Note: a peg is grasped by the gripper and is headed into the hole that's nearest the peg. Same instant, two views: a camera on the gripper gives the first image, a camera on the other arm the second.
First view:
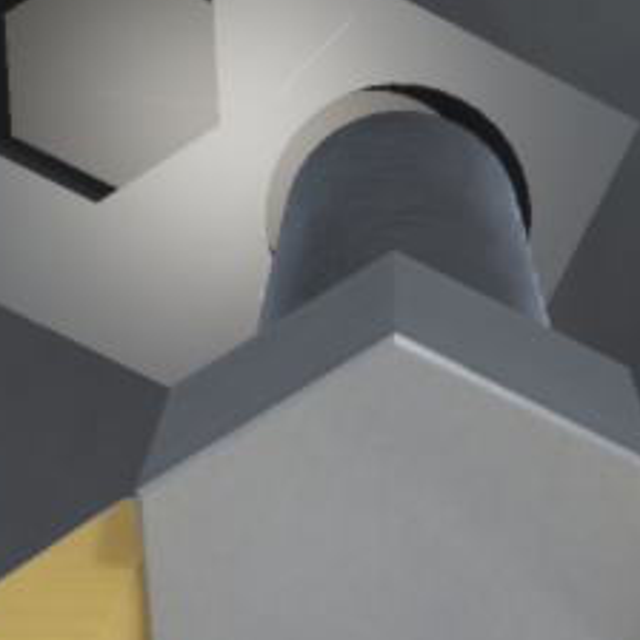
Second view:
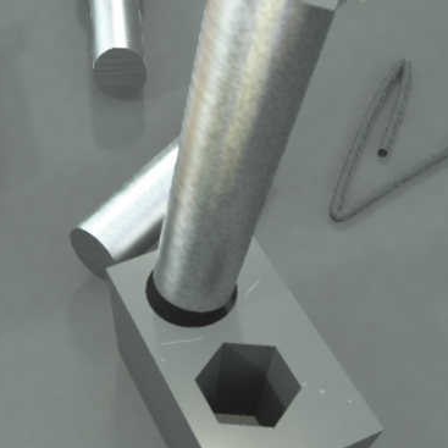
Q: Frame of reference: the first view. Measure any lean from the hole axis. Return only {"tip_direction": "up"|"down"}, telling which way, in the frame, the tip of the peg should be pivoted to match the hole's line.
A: {"tip_direction": "down"}

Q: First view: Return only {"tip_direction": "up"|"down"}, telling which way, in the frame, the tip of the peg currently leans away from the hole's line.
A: {"tip_direction": "up"}

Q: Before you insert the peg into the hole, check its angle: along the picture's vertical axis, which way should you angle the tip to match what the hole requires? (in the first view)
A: Down

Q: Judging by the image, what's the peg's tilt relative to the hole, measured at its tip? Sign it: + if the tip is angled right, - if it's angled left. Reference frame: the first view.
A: 4°

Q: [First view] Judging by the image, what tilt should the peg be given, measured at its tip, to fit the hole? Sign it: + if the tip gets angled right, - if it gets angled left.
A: -4°

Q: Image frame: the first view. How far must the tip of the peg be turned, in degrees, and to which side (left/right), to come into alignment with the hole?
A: 4 degrees, left

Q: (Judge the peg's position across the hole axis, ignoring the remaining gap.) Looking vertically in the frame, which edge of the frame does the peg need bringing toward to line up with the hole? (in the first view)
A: The top edge

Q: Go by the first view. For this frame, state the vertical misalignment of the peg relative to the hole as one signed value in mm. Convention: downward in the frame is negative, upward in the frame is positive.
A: -1.1 mm

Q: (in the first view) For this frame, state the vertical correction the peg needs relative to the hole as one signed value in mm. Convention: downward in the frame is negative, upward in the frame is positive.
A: +1.1 mm
